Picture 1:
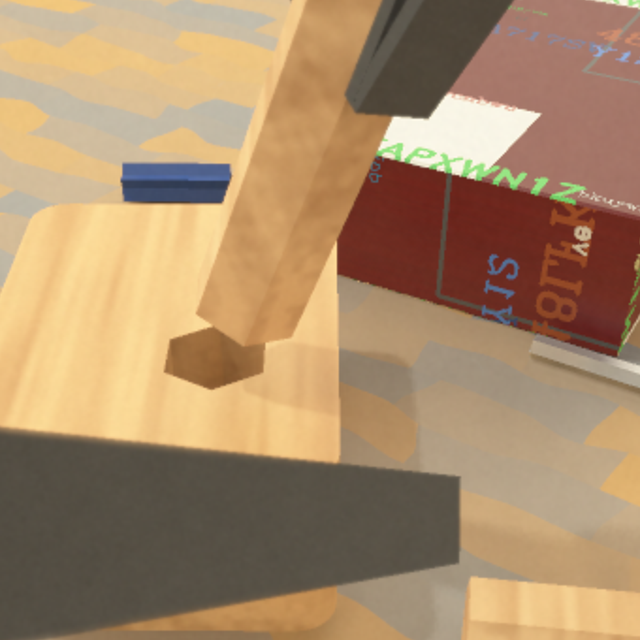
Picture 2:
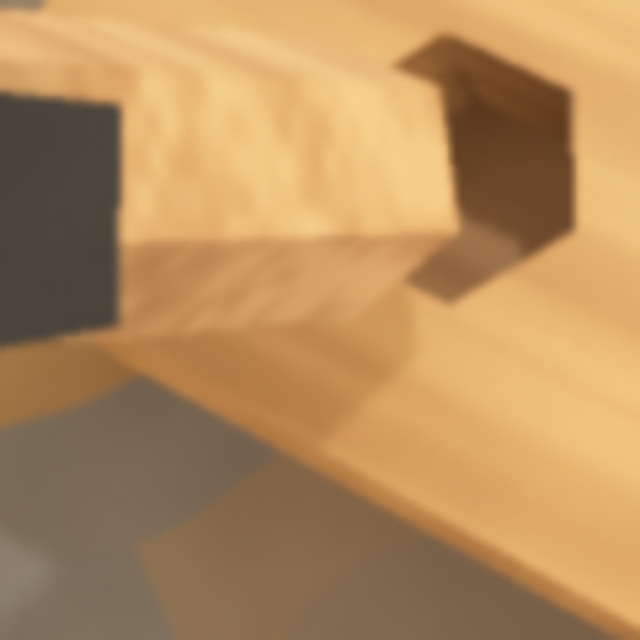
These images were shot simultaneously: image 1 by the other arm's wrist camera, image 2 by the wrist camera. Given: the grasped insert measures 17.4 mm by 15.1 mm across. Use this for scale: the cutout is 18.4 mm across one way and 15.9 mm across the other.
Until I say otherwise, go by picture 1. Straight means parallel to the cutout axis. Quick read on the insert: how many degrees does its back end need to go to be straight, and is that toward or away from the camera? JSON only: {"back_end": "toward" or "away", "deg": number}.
{"back_end": "away", "deg": 11}
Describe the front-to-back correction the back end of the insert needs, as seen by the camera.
Leaning away from the camera
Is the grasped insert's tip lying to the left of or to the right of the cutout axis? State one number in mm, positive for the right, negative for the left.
5.1
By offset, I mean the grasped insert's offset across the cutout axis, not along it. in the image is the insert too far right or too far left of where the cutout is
too far right
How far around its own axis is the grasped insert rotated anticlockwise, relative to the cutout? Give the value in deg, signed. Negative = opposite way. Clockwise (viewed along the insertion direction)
3
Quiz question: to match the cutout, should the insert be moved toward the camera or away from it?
Away from it
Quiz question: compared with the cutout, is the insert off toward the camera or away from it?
Toward it
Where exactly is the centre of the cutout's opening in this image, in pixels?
(215, 355)
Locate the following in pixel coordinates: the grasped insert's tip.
(244, 306)
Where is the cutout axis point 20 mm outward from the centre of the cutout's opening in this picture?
(206, 245)
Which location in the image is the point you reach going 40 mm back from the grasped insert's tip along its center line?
(336, 77)
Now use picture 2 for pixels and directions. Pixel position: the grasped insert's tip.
(335, 177)
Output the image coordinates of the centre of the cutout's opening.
(447, 166)
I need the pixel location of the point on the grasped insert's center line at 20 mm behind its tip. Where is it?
(166, 177)
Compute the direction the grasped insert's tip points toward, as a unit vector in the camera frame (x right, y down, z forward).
[0.62, -0.01, 0.78]
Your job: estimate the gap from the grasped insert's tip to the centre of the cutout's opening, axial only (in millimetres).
11.2 mm
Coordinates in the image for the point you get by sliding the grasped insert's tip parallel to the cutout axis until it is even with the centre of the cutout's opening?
(367, 220)
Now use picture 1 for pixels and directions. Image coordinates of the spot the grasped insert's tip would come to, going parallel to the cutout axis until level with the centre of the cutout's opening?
(248, 366)
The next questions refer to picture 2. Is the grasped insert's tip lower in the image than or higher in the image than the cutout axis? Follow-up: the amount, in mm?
Lower, 3.1 mm
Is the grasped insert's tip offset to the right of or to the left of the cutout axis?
Left
